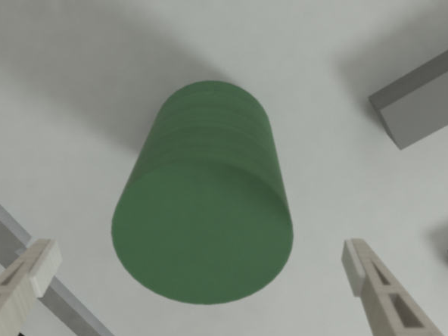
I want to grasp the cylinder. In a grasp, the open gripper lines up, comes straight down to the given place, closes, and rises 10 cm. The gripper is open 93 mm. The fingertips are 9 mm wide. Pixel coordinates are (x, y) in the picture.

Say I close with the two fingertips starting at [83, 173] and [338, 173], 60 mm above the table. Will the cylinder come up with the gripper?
Yes.
